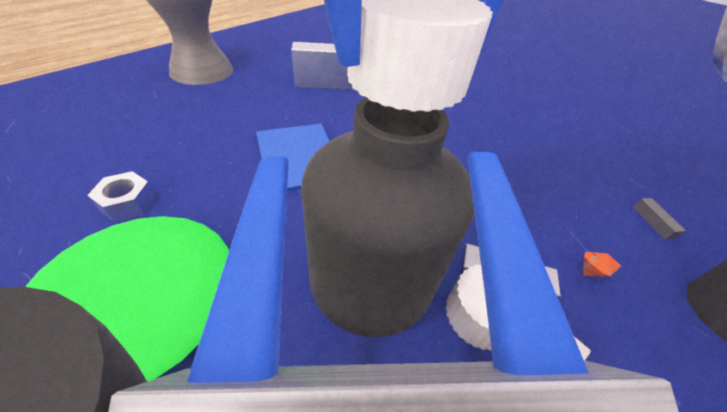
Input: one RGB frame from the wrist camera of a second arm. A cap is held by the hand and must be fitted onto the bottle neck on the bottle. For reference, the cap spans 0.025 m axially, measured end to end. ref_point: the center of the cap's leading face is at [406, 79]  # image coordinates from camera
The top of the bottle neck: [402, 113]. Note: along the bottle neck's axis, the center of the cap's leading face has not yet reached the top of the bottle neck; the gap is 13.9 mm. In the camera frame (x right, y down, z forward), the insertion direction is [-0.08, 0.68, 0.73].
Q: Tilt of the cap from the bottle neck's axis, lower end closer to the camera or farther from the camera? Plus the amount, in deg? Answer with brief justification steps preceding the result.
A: If it were straight, the cap would be seen about 66° from end-on
It's seen about 66° from end-on
Its top leans 66 - 66 = 0°
=> 0°

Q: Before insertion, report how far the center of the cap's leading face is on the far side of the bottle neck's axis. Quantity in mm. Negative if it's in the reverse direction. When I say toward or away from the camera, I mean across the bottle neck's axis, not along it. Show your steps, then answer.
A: Lower end at [406, 79], bottle neck at [402, 113]
Gap along the axis ≈ 13.9 mm
Pushed straight on, it lands at [400, 113]
Its miss has a component of 0.2 px closer to the camera
Scale that way ≈ 1.29 px/mm
Offset = 0.2 / 1.29 = 0.2 mm
=> -0.2

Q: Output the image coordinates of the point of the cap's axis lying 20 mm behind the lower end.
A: [418, 19]

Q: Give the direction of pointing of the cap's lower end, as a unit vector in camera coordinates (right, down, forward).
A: [-0.08, 0.68, 0.73]

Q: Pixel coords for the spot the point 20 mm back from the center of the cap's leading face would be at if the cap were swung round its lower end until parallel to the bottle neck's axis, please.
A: [417, 19]
